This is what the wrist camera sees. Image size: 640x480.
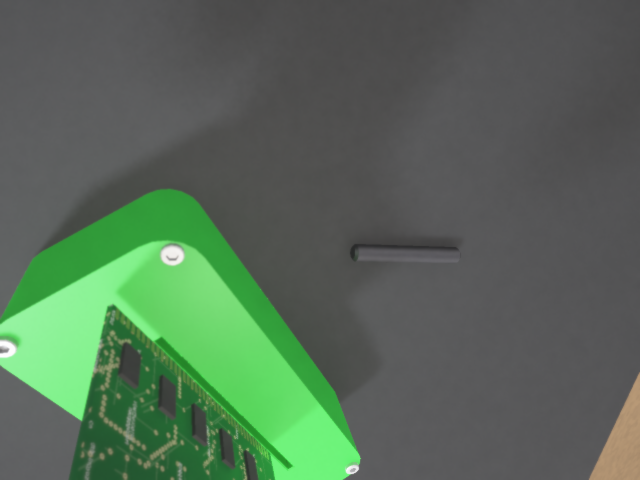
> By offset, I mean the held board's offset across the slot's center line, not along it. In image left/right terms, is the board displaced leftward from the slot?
Yes
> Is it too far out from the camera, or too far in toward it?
Too far in toward the camera, 16.3 mm.
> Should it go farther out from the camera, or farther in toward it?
Farther out from the camera, 16.3 mm.
